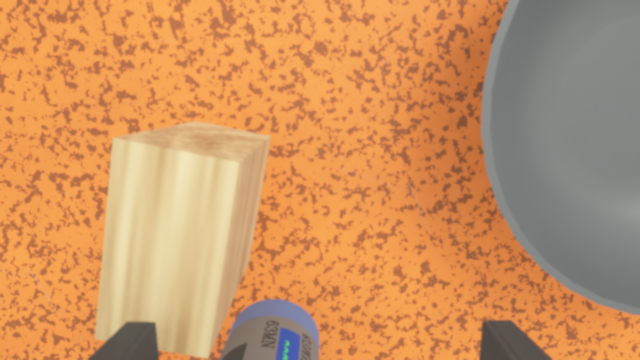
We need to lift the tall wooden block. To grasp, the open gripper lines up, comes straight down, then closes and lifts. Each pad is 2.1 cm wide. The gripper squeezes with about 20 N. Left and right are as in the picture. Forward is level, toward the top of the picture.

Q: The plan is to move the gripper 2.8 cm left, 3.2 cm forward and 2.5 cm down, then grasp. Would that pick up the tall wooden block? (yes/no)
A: yes

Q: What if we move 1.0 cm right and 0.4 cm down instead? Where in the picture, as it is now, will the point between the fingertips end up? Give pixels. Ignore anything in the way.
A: (351, 343)

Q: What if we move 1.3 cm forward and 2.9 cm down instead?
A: (319, 266)

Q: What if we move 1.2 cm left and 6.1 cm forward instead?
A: (271, 140)

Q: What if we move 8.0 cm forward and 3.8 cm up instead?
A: (319, 45)
